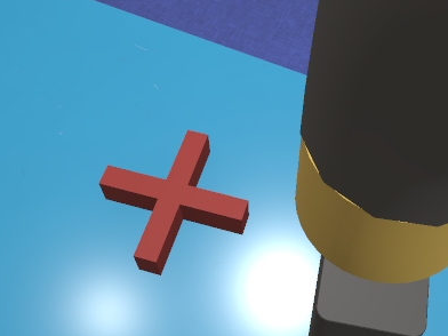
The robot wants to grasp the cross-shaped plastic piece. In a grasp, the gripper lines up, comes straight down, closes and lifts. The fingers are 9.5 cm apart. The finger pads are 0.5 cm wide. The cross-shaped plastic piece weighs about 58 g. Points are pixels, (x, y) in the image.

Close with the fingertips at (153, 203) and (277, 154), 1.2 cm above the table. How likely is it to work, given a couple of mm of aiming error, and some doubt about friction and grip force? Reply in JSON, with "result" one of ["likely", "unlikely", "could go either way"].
{"result": "unlikely"}
